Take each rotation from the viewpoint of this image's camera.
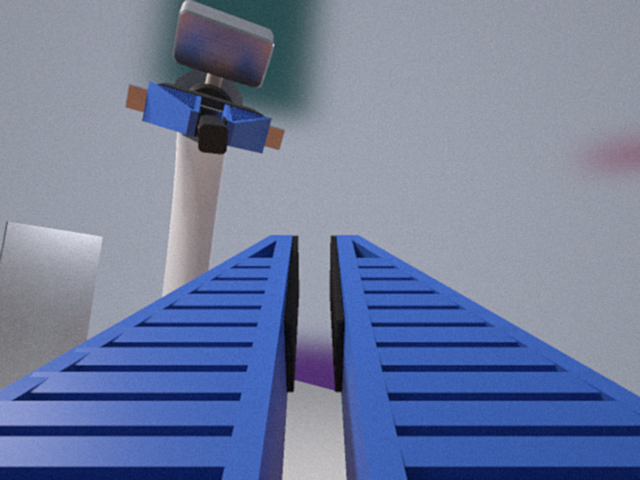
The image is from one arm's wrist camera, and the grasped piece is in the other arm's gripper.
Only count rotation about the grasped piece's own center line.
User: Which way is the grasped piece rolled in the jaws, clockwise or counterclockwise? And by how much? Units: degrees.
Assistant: Counterclockwise, 9°
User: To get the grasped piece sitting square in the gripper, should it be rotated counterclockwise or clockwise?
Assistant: Clockwise
